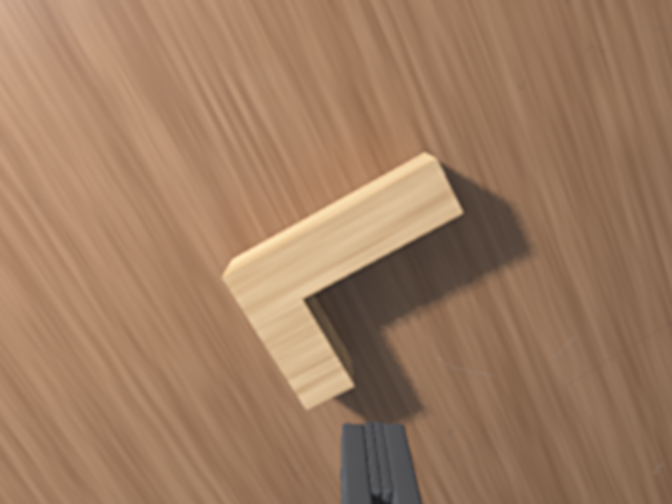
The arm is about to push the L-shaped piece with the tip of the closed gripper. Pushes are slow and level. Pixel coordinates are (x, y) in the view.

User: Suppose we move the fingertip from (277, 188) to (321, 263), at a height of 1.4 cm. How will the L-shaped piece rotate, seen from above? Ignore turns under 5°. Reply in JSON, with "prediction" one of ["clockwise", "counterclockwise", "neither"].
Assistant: {"prediction": "neither"}

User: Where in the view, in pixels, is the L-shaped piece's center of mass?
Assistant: (328, 272)
